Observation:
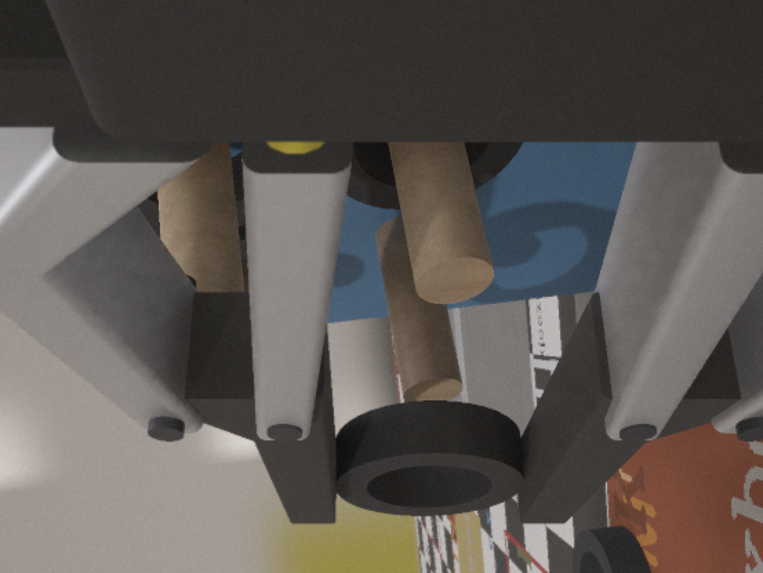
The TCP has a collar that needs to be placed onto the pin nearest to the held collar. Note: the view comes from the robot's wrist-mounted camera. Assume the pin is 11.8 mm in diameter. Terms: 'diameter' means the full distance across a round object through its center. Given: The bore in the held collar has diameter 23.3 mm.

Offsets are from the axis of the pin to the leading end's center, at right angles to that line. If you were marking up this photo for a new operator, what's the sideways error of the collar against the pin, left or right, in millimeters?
Left, 2.7 mm
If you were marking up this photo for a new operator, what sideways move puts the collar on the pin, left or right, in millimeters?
Right, 2.7 mm
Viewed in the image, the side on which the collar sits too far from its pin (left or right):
Left
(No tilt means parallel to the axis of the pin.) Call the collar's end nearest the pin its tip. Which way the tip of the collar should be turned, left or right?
It should be turned to the left.
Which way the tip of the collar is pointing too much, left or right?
It points too much to the right.
